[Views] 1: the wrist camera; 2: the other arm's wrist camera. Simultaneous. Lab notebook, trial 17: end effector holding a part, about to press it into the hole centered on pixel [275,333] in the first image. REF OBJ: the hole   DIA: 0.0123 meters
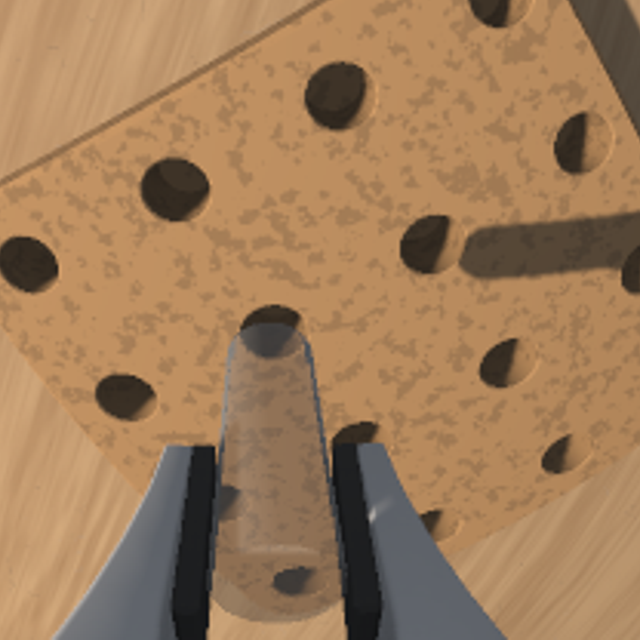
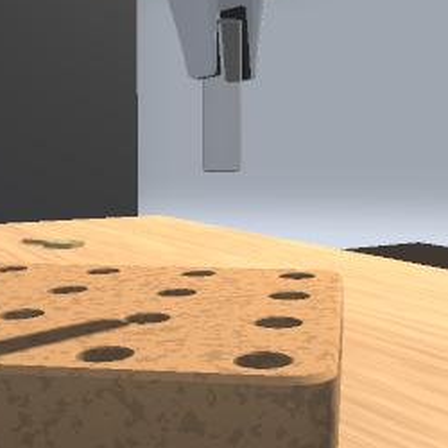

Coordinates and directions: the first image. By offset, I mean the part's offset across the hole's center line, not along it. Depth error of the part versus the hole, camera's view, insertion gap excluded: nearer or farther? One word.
nearer

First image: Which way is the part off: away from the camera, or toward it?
toward

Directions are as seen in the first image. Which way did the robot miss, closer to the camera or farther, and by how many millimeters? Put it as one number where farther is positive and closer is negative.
-18 mm

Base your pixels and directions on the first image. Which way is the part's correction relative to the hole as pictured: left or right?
Right

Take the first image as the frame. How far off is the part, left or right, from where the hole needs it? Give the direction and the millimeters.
1 mm left

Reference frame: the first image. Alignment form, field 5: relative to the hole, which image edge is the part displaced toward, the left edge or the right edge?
Left edge
